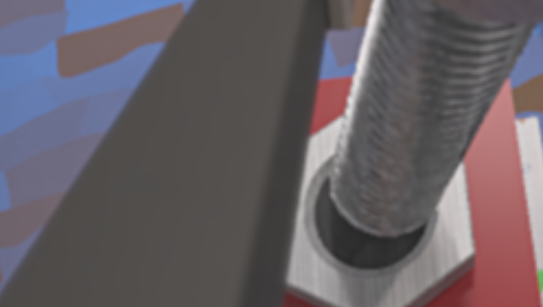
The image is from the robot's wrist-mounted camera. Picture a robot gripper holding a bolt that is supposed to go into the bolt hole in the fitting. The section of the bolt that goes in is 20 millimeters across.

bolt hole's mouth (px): [371, 207]
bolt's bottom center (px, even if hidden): [386, 180]
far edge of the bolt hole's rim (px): [357, 152]
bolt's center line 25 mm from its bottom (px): [407, 126]
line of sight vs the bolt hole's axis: 15.7°
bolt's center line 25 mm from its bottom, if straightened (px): [375, 132]
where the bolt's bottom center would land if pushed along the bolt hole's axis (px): [391, 202]
